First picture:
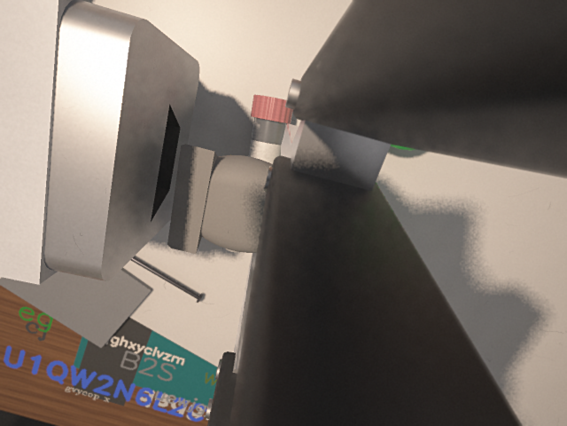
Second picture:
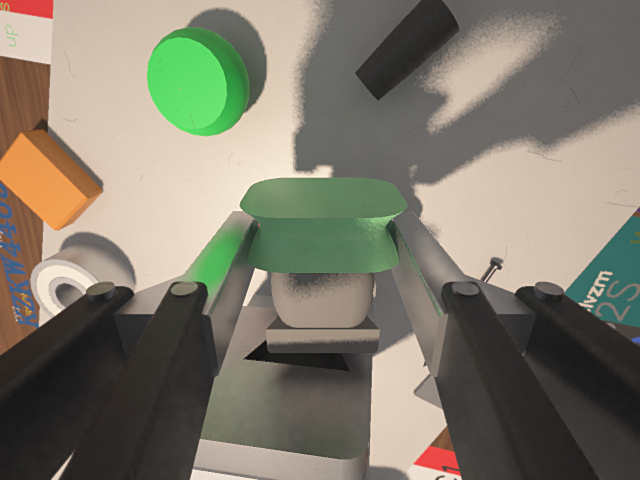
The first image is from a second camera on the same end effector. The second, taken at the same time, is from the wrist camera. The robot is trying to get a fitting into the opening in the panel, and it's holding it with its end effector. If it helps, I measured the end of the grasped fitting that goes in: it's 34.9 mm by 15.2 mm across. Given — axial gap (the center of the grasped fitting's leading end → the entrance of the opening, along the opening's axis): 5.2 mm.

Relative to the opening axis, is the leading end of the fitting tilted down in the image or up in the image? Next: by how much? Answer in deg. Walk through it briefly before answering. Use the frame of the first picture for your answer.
Leading end at x=180, y=189
20 mm back along its center line: x=241, y=204
If it were straight, that would be at x=241, y=204
The difference has a component of 0.0 px down in the image
At about 3.04 px/mm, that's 0.0 / 3.04 = 0.0 mm
Its tail end leans asin(0.0 / 20) = 0° that way
So: 0 degrees
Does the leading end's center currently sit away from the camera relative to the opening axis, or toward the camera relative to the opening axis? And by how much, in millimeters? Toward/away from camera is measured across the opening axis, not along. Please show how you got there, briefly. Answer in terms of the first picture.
The first picture: leading end at x=180, y=189, opening at x=167, y=162
The second picture: leading end at x=322, y=337, opening at x=300, y=348
Let g be the gap along the axis, d the offset away from the first picture's camera, and s the offset downward in the first picture
s ≈ 7.4 mm
In the first picture it looks 5.6 mm out along the axis: 0.97 g + 0.26 d - 0.01 s = 5.6
In the second picture it looks 7.7 mm across the axis (right is positive): 0.44 d + 0.9 s = 7.7
Solving: g = 5.2 mm, d = 2.4 mm
So: away, 2.4 mm
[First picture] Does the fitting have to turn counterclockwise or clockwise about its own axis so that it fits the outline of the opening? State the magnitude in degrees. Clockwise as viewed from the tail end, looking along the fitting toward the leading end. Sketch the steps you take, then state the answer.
Across its leading end, its midline runs from x=174, y=232 to x=187, y=141
Matched to the opening, that would run from x=172, y=235 to x=189, y=140
So it's rolled about 9° counterclockwise
So: clockwise, 9 degrees
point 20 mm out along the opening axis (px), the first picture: x=230, y=178
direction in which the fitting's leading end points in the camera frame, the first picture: [-0.97, -0.24, -0.11]
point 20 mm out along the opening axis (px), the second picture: x=298, y=299
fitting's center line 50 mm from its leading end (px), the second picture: x=323, y=195
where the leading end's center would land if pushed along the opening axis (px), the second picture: x=322, y=350
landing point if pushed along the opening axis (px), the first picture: x=164, y=186
